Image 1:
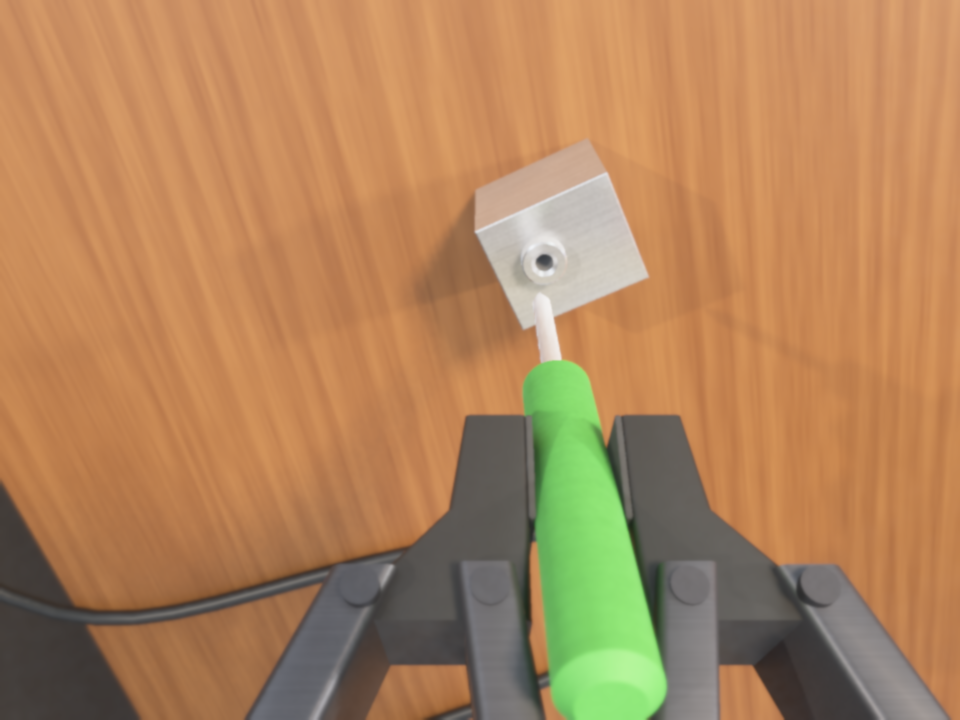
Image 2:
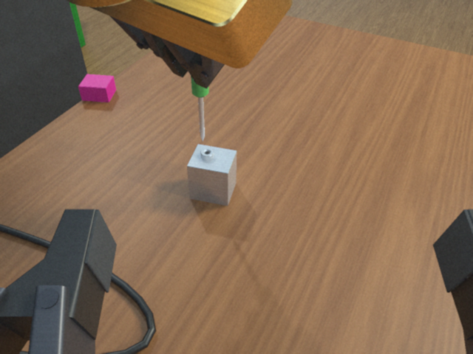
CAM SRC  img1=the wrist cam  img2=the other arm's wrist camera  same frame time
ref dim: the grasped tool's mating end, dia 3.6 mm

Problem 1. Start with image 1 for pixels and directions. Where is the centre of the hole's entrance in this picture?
(544, 264)
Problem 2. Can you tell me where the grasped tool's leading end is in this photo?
(539, 293)
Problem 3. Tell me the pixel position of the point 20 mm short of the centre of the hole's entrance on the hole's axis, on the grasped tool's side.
(551, 299)
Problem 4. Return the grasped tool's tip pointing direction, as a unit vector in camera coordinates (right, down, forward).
[0.00, -0.46, 0.89]
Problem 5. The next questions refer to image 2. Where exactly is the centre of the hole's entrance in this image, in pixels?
(207, 151)
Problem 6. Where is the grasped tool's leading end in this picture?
(202, 140)
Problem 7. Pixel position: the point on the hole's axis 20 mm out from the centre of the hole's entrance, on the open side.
(206, 130)
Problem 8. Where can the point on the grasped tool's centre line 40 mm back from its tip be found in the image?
(200, 94)
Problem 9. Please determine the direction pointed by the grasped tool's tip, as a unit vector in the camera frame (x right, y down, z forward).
[-0.01, 0.72, 0.70]
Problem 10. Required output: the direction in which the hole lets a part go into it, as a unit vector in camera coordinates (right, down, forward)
[-0.01, 0.72, 0.70]
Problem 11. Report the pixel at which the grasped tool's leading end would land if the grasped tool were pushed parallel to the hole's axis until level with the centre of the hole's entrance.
(203, 152)
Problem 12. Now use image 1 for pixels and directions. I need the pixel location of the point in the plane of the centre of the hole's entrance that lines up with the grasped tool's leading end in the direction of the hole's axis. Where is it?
(536, 274)
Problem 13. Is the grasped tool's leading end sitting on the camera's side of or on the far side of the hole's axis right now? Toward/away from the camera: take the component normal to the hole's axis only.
far side
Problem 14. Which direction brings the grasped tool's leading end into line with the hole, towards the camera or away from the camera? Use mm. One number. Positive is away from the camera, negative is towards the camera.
-2.0
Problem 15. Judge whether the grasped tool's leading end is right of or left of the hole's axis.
left
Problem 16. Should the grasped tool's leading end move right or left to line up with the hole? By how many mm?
right, 2.3 mm
